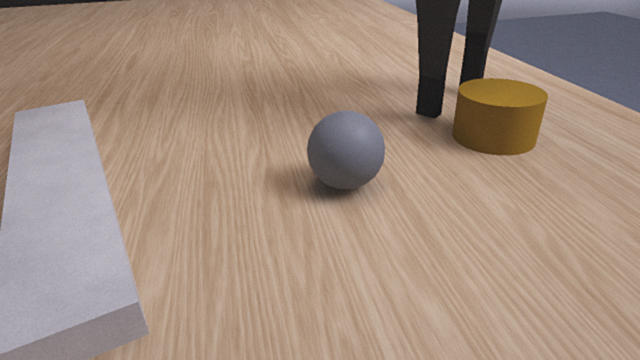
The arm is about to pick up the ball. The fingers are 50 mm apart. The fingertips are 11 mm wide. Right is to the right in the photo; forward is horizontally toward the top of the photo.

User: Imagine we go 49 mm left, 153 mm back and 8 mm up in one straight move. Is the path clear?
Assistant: No.
